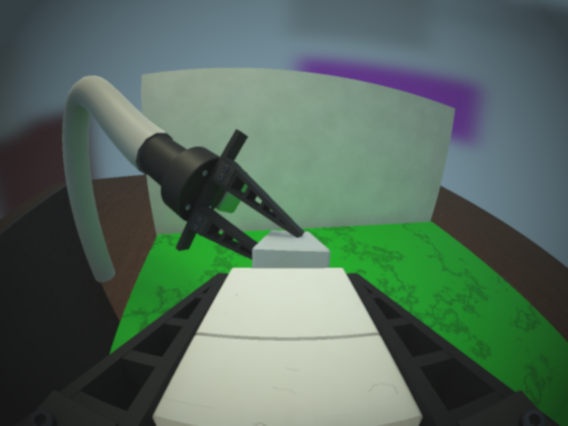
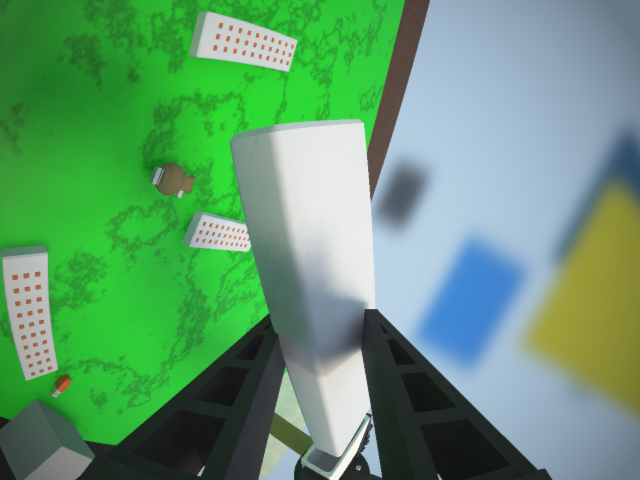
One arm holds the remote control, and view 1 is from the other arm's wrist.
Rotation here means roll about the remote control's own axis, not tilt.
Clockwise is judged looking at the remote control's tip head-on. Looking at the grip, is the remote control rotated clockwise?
No
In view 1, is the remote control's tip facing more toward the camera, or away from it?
Toward
